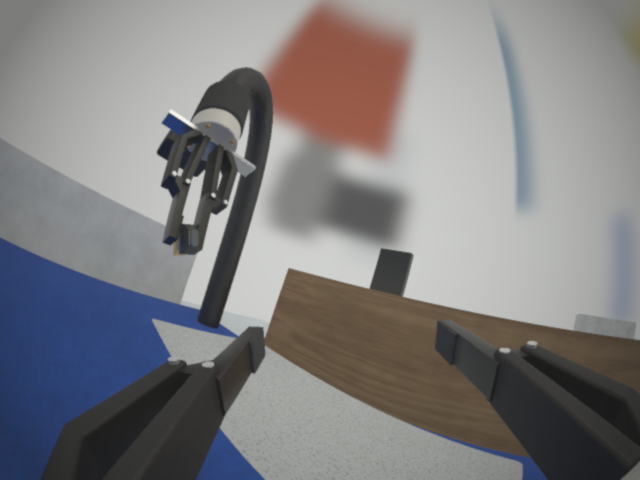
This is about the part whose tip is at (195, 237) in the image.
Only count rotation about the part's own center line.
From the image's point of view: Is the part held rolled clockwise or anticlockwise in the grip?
Anticlockwise
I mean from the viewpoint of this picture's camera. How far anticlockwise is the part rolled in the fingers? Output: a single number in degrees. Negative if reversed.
+18
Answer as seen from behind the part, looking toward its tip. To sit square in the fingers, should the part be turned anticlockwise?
Yes
